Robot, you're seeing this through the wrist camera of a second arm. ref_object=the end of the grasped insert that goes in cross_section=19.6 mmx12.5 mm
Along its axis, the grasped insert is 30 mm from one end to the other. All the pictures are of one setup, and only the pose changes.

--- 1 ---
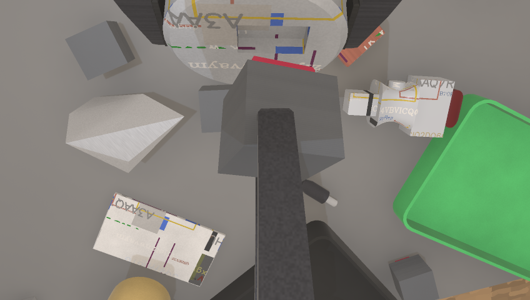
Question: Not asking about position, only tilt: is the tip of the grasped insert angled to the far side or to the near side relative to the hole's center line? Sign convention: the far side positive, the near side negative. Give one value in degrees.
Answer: 0.0
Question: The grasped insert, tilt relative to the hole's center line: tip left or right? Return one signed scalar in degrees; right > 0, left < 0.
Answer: 0.0
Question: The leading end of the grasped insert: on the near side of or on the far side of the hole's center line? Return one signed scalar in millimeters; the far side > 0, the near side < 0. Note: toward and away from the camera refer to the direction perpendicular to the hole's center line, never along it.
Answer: -2
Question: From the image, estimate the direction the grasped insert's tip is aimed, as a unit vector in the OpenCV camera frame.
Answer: [0.01, -0.95, 0.31]

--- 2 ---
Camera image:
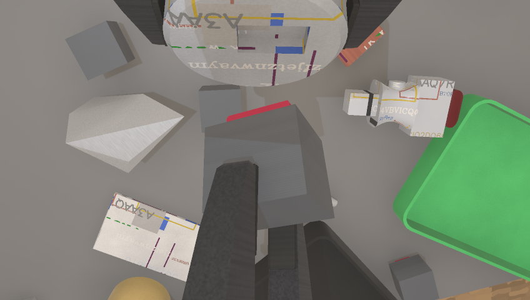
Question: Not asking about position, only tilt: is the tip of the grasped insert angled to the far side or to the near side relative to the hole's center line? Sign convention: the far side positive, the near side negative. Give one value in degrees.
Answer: 5.1
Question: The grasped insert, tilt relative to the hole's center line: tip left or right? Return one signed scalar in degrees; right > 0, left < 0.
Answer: -4.2
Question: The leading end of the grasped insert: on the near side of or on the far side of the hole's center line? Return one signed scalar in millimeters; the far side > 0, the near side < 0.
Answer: 0
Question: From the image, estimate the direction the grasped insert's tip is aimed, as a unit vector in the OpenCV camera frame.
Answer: [-0.06, -0.92, 0.39]

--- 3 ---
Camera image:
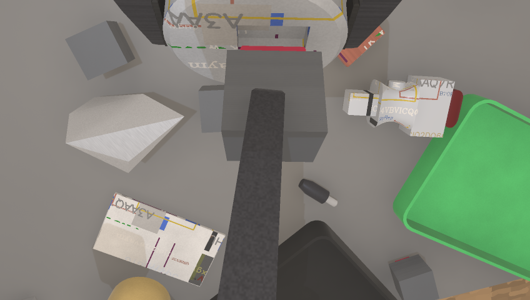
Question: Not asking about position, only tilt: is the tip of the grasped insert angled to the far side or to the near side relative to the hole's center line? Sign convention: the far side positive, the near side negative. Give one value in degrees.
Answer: 0.0
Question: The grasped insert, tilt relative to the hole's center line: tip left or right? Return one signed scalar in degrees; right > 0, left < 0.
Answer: 0.0
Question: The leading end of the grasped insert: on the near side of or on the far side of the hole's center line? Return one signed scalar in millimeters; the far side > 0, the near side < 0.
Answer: 0
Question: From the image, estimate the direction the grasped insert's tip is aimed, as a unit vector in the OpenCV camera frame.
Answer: [0.01, -0.95, 0.31]

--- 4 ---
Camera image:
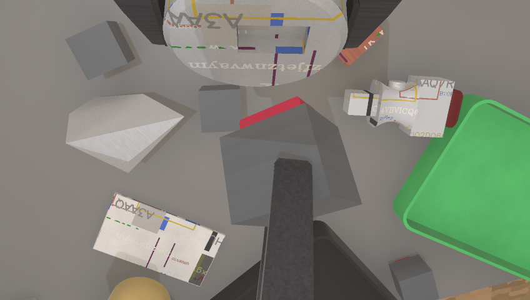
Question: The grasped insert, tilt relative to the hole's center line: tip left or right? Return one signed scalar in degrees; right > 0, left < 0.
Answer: -11.7
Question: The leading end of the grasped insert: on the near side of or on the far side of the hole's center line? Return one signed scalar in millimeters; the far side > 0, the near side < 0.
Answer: -1
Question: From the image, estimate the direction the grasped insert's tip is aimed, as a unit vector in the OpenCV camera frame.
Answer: [-0.19, -0.93, 0.31]

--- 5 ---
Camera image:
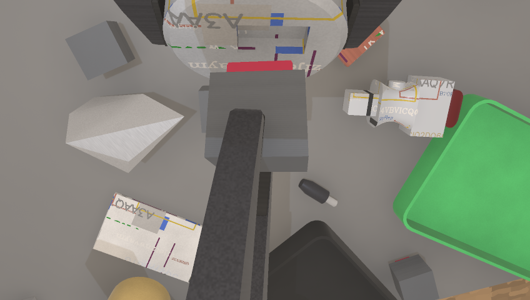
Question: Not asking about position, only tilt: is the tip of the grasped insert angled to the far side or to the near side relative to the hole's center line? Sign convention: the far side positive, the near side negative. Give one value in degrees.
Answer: -7.0
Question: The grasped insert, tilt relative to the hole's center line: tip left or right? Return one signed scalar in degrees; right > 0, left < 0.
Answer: 0.0
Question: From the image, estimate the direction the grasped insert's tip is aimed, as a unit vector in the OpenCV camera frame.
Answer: [0.01, -0.98, 0.19]
